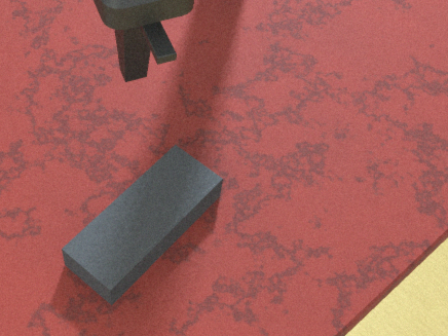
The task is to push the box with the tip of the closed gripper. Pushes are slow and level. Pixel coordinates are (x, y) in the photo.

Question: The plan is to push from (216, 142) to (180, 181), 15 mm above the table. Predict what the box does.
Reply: It slides along with almost no turn.
